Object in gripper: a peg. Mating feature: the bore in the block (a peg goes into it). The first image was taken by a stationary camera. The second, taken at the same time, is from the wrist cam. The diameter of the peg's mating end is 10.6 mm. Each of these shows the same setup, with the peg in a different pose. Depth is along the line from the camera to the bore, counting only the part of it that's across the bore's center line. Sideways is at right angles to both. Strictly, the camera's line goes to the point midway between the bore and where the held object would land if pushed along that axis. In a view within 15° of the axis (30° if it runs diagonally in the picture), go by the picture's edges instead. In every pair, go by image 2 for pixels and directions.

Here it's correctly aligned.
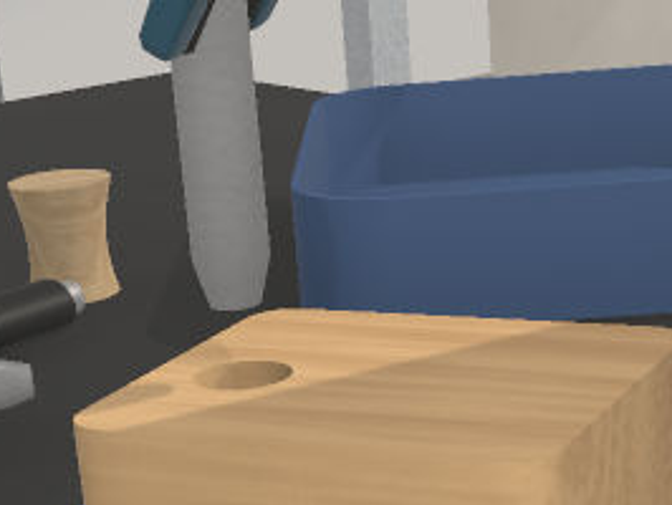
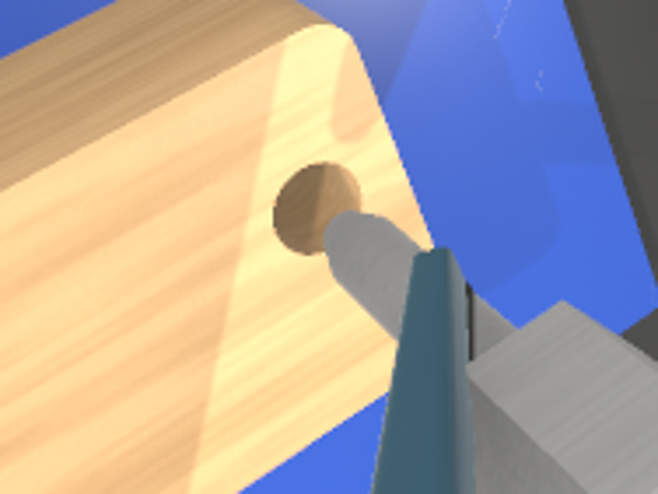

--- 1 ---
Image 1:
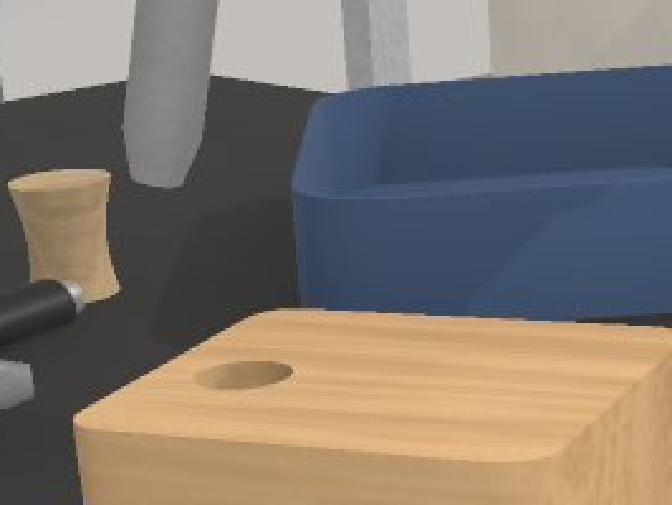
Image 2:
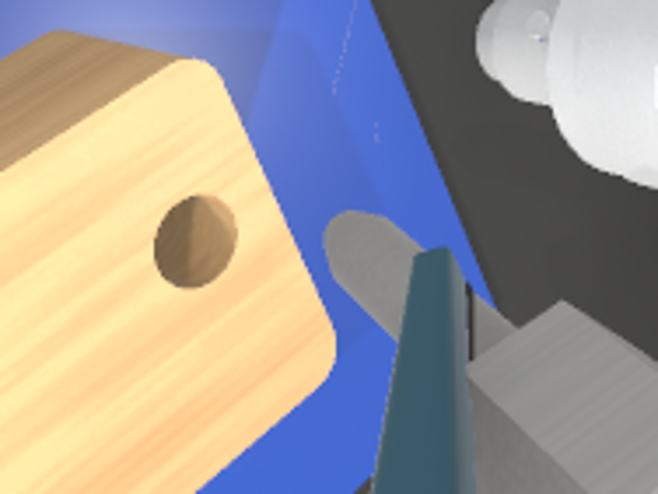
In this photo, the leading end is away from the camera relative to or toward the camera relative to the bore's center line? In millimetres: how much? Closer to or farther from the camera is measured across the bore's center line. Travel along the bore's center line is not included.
away, 5 mm
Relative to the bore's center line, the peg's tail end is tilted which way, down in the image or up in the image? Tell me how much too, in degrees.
down, 12 deg
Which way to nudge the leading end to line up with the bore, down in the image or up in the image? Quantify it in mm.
down, 8 mm
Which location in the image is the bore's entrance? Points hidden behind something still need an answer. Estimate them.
(196, 241)
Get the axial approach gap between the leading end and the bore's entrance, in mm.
27 mm

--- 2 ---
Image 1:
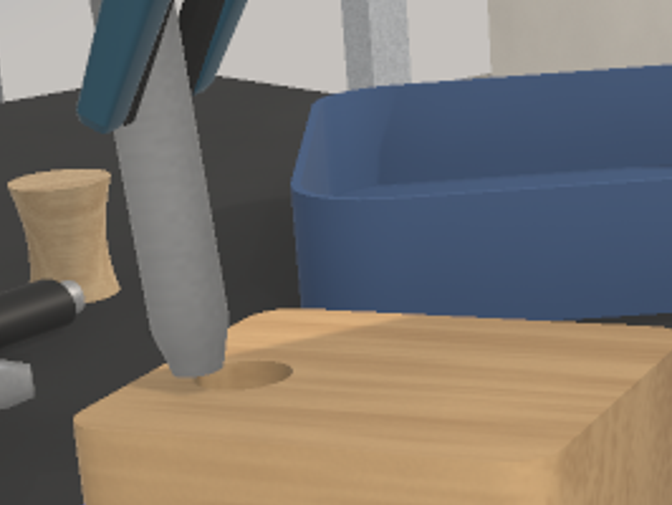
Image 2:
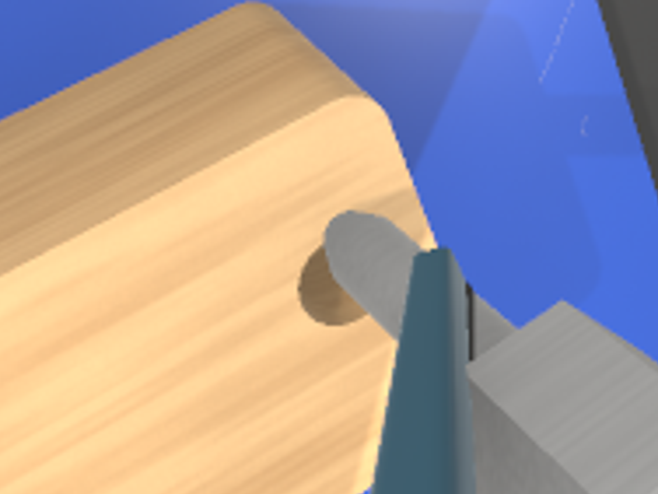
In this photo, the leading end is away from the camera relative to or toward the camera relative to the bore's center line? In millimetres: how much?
toward, 8 mm
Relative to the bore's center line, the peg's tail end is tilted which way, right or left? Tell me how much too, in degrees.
right, 4 deg
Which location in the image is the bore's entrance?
(345, 279)
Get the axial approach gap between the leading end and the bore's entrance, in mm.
3 mm

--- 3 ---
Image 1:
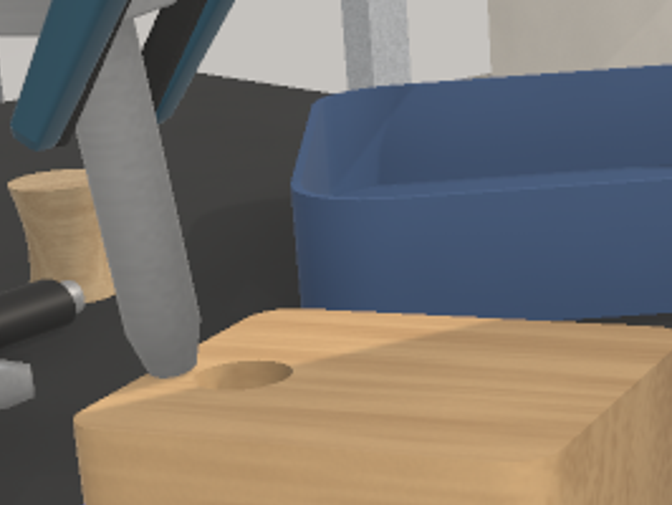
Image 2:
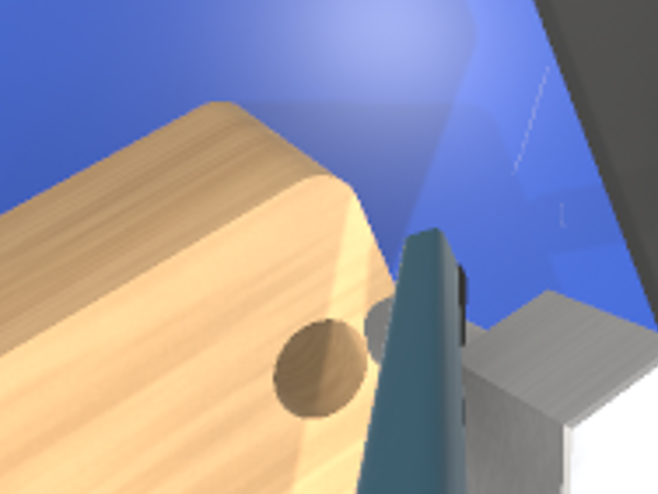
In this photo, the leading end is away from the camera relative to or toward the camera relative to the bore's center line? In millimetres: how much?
away, 3 mm
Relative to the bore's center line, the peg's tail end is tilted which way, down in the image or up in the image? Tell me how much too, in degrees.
up, 4 deg
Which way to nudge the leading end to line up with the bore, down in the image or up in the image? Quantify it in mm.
down, 10 mm
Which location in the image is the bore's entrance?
(321, 369)
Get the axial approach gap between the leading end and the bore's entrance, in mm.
1 mm

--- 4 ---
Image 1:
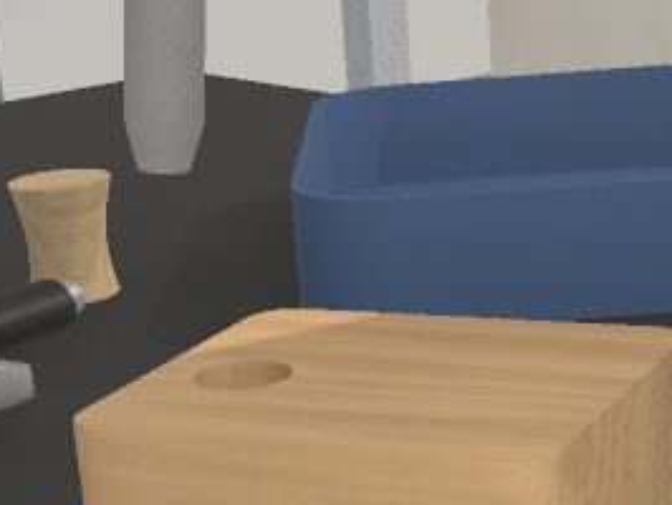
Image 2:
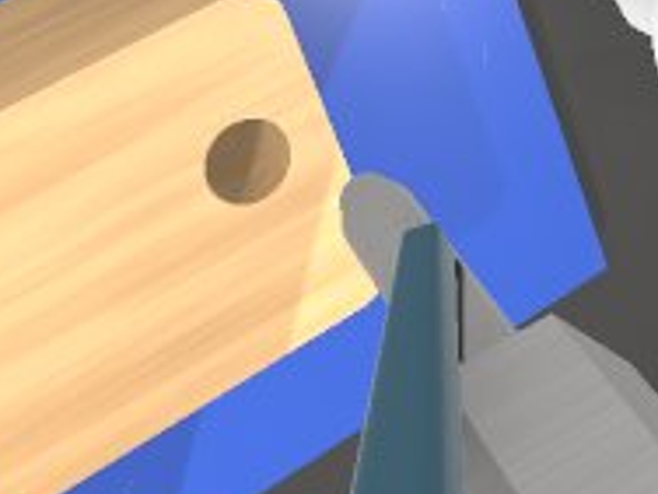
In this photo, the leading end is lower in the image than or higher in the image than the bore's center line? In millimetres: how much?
higher, 4 mm
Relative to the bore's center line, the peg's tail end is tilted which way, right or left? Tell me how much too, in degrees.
left, 4 deg
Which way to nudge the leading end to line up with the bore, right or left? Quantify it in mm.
left, 7 mm
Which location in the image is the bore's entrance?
(248, 161)
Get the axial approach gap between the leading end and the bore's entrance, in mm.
29 mm

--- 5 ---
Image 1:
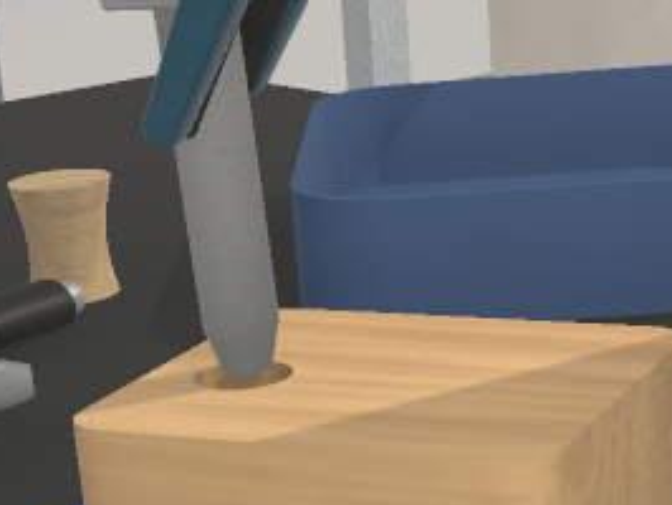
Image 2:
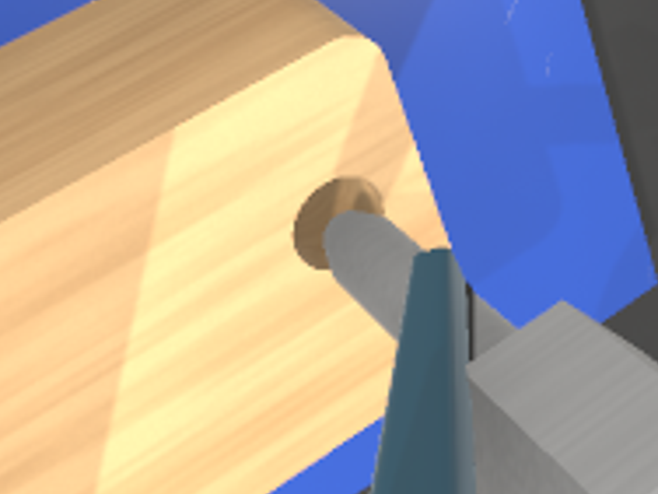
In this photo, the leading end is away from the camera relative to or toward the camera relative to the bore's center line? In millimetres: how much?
away, 2 mm
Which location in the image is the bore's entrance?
(339, 223)
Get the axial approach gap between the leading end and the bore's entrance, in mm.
1 mm
